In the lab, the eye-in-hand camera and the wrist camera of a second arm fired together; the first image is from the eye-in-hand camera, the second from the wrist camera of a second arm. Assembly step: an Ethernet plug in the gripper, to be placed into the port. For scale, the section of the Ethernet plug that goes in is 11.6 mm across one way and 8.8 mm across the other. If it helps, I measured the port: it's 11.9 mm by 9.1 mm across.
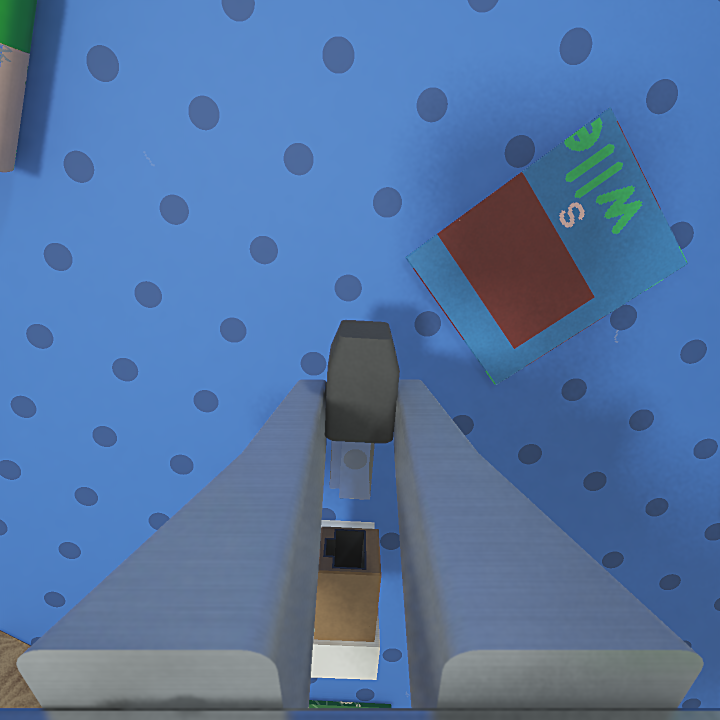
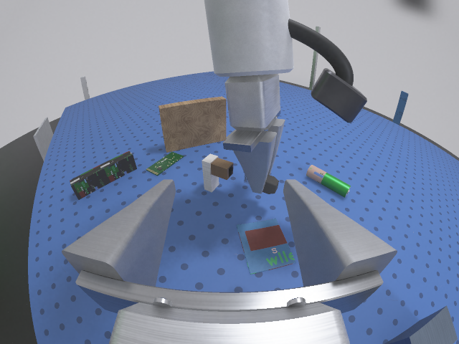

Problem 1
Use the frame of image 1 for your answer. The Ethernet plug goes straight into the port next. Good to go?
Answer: Yes. It's lined up and straight, so slide it straight in.
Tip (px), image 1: [354, 483]
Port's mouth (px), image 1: [349, 548]
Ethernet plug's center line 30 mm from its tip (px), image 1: [363, 358]
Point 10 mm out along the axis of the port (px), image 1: [352, 514]
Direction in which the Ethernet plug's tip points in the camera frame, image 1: [-0.06, 0.93, 0.37]
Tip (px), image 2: [245, 176]
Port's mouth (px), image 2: [230, 171]
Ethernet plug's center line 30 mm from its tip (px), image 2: [271, 185]
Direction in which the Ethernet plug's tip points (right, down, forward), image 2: [-0.87, -0.30, 0.39]
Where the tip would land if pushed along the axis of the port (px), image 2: [230, 171]
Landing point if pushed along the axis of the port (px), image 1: [349, 548]

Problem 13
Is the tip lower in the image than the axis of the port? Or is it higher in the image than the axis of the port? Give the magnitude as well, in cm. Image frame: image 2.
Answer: 0.00 cm
